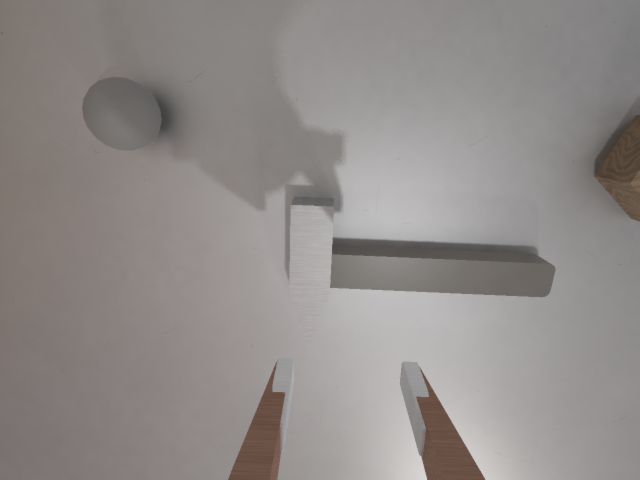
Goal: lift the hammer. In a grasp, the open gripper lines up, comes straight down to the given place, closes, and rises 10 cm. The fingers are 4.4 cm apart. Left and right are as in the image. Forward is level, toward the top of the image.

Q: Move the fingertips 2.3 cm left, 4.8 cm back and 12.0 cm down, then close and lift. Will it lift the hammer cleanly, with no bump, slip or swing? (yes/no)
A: no

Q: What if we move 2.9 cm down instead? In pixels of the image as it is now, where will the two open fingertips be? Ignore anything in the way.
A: (298, 331) and (388, 334)

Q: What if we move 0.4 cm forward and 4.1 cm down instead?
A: (300, 313) and (385, 315)
